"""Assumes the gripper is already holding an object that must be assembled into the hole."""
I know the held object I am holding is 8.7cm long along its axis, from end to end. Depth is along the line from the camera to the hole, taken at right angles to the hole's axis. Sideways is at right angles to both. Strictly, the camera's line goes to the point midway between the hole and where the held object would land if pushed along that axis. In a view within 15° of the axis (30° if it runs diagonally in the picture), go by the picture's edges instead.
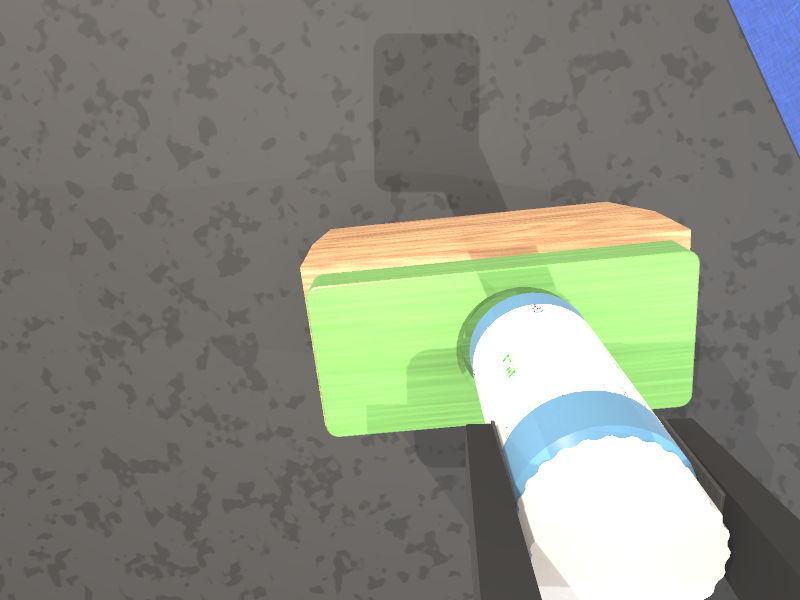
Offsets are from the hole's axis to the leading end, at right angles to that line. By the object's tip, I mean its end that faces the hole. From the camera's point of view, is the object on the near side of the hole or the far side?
The near side.

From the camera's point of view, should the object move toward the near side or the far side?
Toward the far side.
